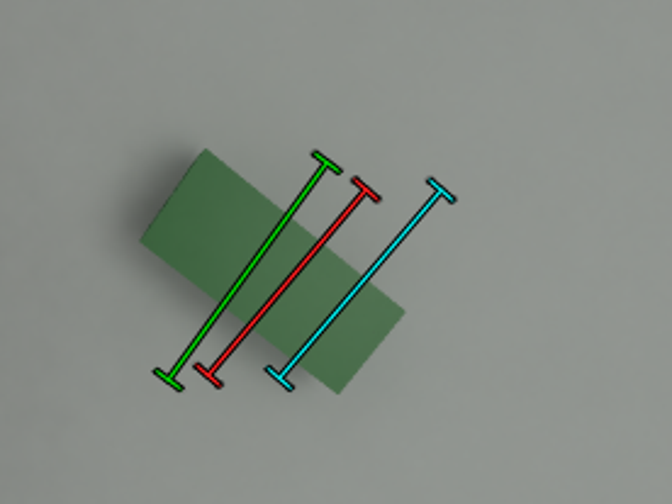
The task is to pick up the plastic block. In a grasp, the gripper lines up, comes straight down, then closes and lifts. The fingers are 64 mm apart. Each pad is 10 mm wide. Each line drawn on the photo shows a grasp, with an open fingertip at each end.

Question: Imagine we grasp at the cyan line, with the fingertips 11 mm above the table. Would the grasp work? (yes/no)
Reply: yes
